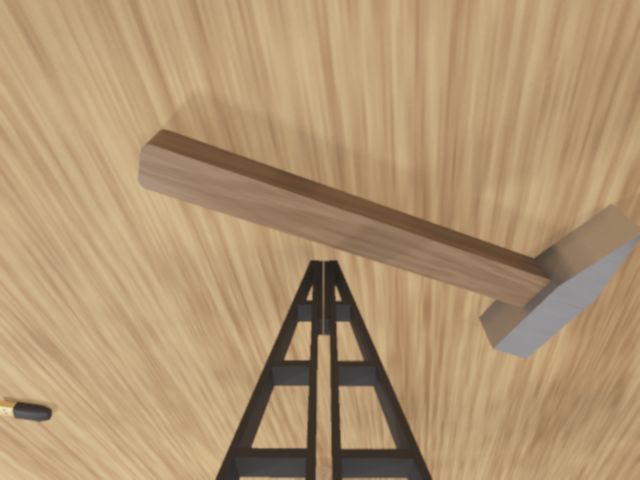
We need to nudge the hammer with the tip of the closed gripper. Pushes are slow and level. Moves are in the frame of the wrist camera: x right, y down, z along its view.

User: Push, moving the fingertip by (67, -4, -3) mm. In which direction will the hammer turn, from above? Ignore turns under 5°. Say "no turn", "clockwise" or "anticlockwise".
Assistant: clockwise

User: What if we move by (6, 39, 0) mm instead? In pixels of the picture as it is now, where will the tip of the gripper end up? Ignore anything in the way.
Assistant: (336, 346)

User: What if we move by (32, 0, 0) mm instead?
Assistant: (389, 267)

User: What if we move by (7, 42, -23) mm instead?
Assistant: (340, 369)

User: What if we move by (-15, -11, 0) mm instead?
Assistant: (292, 245)
